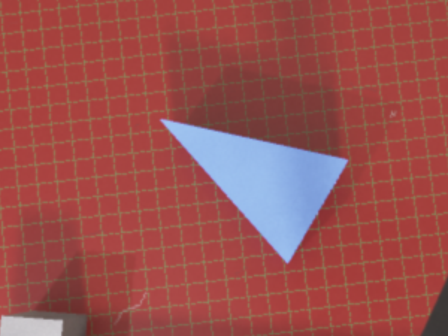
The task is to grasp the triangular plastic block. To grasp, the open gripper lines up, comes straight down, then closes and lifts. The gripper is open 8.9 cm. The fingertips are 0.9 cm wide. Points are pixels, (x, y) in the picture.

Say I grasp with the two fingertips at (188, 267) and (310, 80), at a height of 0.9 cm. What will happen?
It's held firmly, and lifts cleanly.
